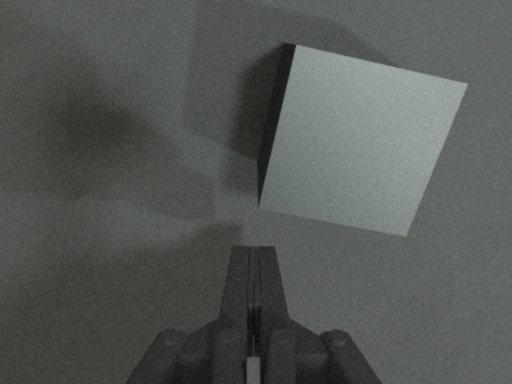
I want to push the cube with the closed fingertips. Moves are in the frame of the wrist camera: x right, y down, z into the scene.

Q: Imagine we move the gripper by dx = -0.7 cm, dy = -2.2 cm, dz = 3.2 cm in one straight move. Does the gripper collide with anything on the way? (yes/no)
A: no

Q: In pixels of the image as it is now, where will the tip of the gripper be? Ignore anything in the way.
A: (239, 210)

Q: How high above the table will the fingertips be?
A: 0.5 cm

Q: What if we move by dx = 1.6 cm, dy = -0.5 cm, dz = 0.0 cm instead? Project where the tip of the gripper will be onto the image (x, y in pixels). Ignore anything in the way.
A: (293, 256)
